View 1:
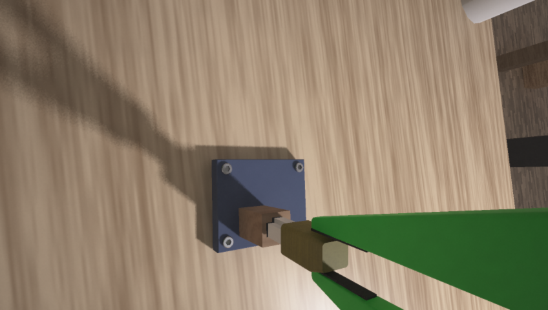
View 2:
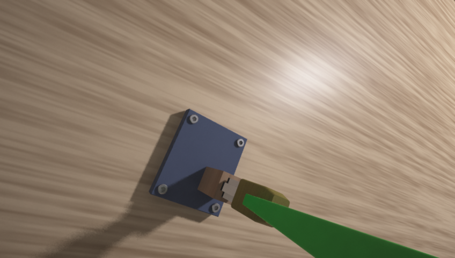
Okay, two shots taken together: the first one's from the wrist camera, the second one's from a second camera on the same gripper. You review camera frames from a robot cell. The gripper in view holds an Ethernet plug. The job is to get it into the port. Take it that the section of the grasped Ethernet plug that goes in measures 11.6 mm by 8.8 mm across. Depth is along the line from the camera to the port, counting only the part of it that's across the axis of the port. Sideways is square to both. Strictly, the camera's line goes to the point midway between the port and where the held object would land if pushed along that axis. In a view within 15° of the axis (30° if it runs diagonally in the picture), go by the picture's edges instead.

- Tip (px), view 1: (278, 228)
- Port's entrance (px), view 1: (276, 228)
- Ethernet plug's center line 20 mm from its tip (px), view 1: (302, 239)
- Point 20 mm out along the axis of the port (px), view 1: (300, 236)
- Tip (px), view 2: (230, 189)
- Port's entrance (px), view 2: (229, 188)
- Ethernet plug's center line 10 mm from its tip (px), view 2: (239, 193)
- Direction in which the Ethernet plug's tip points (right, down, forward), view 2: [-0.48, 0.00, 0.88]
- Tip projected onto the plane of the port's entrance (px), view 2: (229, 188)
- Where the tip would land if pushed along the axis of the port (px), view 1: (276, 228)
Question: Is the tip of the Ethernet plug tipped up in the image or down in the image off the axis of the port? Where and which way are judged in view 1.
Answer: Up
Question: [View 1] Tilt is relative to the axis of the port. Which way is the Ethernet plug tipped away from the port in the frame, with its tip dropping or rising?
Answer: rising
